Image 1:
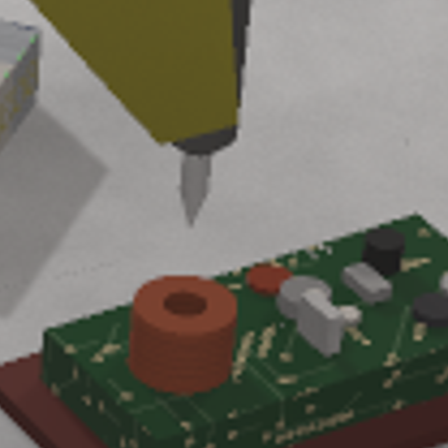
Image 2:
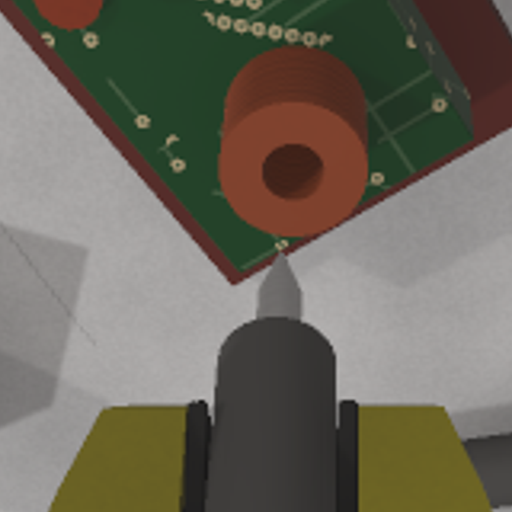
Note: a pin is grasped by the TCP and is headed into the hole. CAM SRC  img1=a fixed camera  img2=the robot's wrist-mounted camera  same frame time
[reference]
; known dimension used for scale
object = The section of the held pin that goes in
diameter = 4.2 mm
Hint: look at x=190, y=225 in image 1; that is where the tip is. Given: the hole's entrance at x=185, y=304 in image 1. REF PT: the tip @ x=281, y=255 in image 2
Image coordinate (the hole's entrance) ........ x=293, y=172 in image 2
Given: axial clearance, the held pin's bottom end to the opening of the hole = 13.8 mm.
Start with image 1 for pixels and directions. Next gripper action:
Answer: It's lined up and straight, so push it straight in.
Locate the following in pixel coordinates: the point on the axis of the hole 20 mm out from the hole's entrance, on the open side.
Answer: x=196, y=193
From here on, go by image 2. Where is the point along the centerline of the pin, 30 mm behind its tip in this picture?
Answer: x=272, y=470
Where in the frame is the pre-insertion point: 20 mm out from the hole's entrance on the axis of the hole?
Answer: x=288, y=291
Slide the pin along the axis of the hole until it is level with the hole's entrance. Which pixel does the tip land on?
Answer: x=285, y=175
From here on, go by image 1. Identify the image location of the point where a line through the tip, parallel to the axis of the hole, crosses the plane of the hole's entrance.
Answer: x=183, y=300
